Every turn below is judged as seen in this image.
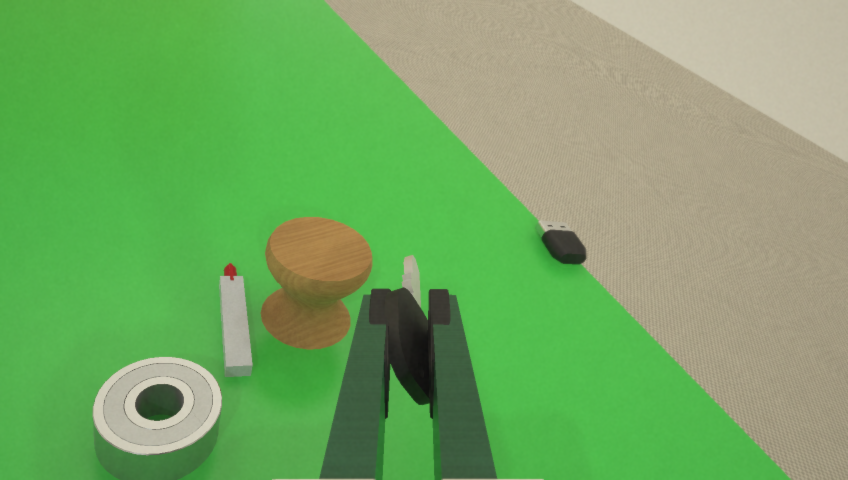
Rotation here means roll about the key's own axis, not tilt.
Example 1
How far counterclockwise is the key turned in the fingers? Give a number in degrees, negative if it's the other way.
+24
